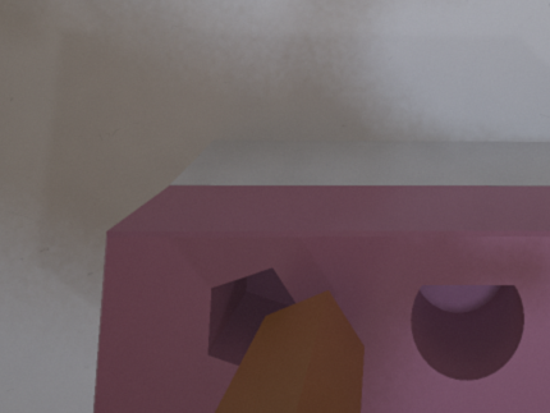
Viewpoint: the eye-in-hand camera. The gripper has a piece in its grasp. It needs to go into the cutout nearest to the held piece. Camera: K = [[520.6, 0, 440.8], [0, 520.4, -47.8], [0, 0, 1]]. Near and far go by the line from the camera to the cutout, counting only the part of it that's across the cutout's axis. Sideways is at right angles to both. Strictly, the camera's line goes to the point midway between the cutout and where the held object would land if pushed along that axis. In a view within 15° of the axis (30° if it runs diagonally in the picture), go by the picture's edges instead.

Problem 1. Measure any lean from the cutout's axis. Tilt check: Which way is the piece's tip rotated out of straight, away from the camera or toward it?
The tip is rotated 11° away from the camera.
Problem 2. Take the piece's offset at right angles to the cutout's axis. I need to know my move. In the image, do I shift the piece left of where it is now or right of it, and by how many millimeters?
Left of it, 15 mm
